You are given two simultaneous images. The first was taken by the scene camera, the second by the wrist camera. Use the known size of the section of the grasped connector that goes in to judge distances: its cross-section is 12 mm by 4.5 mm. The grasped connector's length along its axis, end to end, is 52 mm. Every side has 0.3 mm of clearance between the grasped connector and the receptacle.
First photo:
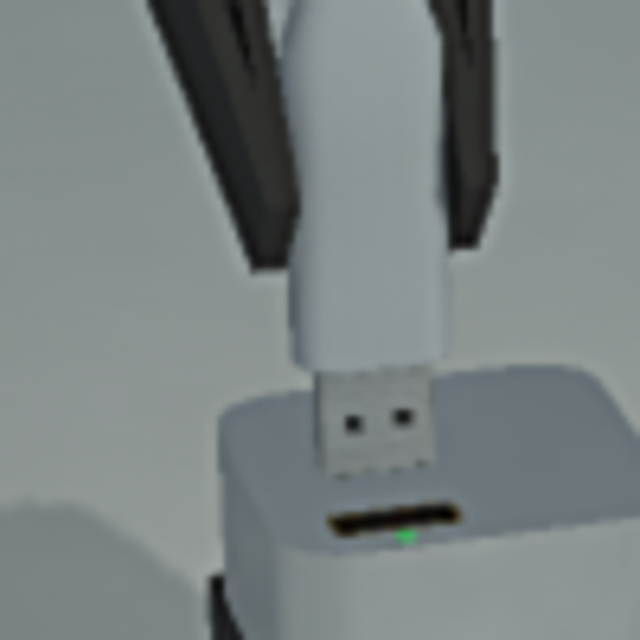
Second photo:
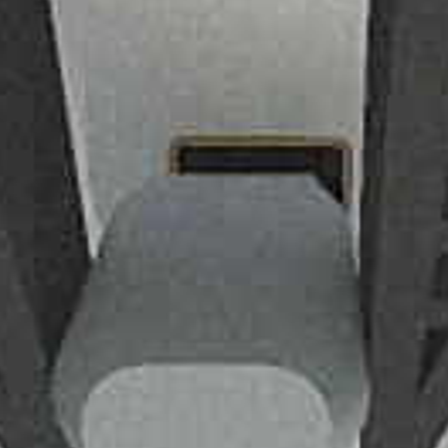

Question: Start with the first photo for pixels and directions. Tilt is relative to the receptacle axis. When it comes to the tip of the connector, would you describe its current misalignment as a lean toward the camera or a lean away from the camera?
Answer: Toward
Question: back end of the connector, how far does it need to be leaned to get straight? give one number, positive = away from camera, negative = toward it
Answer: -2°
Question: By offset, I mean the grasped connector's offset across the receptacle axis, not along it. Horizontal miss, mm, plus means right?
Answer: -1.7 mm
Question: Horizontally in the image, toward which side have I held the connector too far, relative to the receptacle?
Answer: The left.
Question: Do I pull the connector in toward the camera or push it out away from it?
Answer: Push it out away from the camera, 0.8 mm.
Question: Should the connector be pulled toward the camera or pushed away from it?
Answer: pushed
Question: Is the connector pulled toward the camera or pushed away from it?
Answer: pulled
